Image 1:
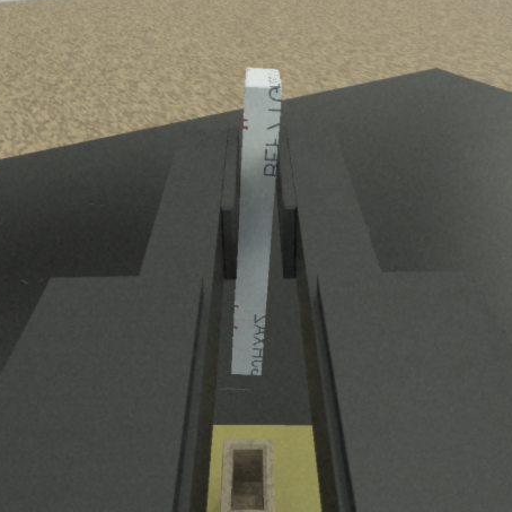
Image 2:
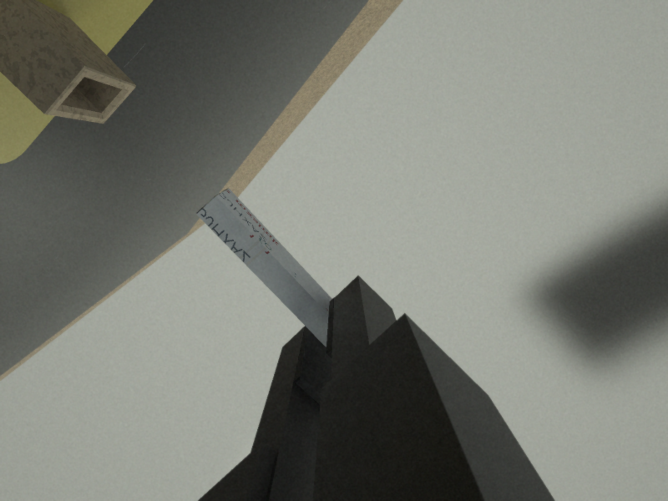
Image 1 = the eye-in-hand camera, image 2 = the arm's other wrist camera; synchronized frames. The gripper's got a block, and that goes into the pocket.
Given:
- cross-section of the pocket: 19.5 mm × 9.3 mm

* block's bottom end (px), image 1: (246, 353)
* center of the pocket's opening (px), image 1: (247, 475)
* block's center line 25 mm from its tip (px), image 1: (251, 275)
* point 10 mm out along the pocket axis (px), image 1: (247, 452)
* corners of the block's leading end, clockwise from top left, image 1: (233, 332), (260, 333), (260, 376), (231, 374)
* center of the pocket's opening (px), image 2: (95, 99)
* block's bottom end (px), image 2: (212, 199)
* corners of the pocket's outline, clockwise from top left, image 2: (85, 79), (125, 92), (104, 115), (61, 107)
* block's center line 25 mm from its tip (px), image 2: (270, 259)
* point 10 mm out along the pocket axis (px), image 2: (124, 127)
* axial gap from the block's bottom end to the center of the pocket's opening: 38.0 mm
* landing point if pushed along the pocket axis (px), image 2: (116, 103)
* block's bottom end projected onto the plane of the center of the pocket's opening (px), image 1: (246, 445)

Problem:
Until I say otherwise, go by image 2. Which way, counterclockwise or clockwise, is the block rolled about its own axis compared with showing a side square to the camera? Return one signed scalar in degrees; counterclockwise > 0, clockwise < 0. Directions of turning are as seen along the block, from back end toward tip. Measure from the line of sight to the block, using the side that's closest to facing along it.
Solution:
16

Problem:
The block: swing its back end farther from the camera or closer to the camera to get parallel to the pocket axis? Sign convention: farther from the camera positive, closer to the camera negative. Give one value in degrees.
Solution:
-5

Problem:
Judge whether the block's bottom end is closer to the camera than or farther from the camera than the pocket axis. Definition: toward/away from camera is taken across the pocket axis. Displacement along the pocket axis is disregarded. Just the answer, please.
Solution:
farther
